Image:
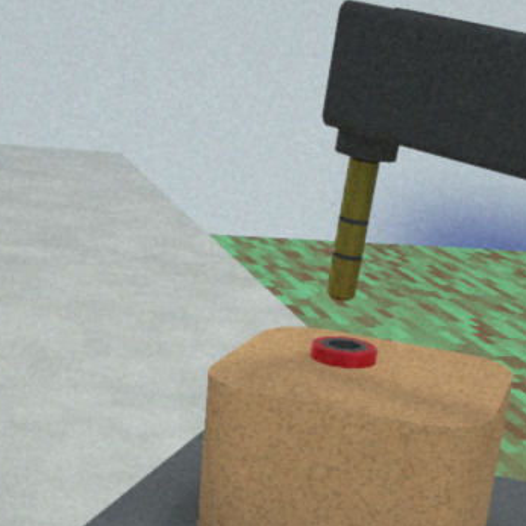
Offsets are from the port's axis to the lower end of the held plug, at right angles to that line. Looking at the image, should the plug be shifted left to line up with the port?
No
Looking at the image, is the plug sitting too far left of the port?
Yes
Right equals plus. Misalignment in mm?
-2.2 mm
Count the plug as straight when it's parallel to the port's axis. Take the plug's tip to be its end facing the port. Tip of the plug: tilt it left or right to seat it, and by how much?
Right by 4°
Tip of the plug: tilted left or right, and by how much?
Left by 4°
